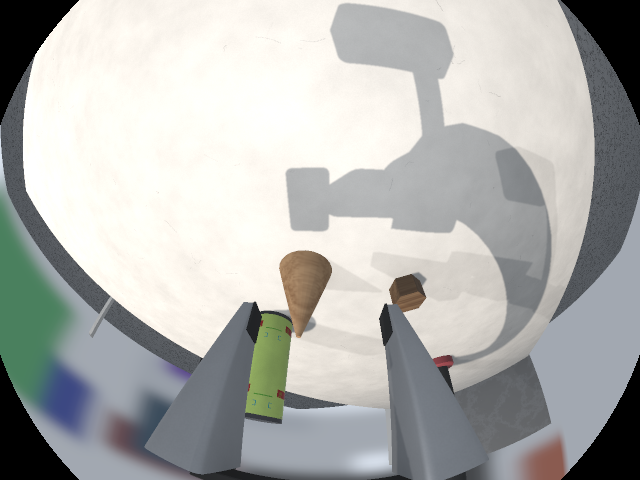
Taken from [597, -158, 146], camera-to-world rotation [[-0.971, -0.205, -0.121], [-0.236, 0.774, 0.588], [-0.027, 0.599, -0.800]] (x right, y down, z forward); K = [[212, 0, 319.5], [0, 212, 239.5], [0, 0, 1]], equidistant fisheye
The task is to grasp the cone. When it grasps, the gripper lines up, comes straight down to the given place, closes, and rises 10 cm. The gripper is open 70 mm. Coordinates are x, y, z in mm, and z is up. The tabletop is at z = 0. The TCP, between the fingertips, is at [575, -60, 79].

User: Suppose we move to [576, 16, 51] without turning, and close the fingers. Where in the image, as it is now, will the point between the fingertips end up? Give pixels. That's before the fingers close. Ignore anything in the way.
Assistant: [300, 330]

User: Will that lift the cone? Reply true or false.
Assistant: false

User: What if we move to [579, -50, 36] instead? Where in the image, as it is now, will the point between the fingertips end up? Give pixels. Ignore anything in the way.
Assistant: [312, 269]

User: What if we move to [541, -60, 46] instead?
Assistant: [368, 279]

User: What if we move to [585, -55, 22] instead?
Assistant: [307, 250]

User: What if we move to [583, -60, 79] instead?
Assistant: [305, 309]

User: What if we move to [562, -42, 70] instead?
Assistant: [332, 317]

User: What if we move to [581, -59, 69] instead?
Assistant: [309, 298]

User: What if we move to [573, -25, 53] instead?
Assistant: [313, 308]
